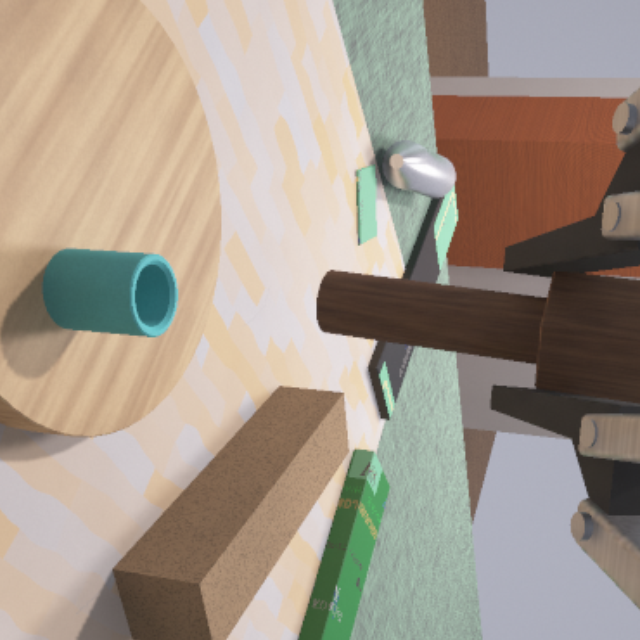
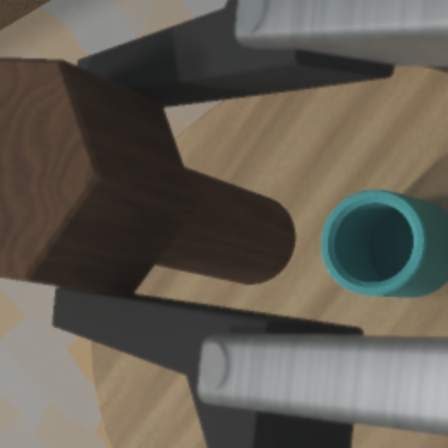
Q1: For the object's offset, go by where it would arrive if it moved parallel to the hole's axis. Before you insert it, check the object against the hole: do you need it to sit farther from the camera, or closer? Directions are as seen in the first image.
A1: Closer
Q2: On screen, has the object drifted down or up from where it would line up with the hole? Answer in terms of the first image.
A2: Up
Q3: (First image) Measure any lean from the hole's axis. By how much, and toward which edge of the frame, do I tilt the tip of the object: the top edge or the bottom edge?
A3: 3° toward the bottom edge
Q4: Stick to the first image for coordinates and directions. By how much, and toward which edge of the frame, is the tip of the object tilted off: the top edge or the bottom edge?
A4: 3° toward the top edge
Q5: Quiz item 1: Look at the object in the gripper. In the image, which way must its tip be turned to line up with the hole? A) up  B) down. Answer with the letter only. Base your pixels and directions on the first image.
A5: B
